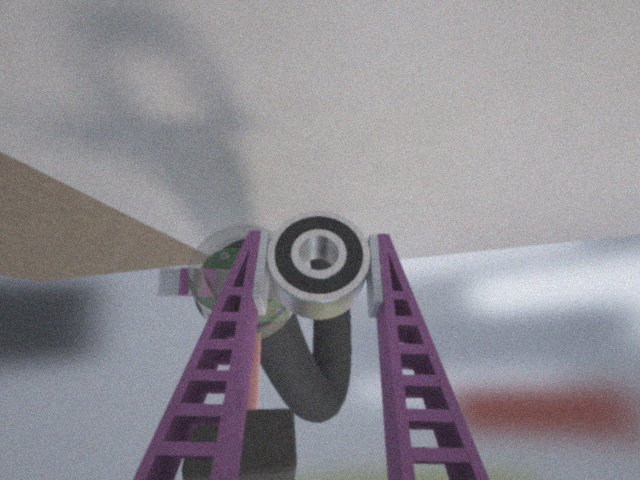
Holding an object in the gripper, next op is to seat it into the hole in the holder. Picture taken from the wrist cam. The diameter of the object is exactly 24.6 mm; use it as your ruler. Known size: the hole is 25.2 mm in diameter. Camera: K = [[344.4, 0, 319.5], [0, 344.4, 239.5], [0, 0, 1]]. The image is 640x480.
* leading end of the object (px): (317, 274)
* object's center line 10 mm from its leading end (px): (318, 256)
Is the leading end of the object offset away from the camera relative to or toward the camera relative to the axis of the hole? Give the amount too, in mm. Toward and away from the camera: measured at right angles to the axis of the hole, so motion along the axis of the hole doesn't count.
toward, 23.0 mm
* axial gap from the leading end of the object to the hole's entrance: 26.1 mm
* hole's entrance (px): (239, 265)
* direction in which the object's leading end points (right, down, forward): [-0.02, 0.52, 0.85]
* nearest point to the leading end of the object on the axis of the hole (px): (223, 221)
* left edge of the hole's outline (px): (203, 273)
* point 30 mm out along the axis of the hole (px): (220, 213)
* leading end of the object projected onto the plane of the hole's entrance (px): (316, 311)
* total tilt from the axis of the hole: 2°
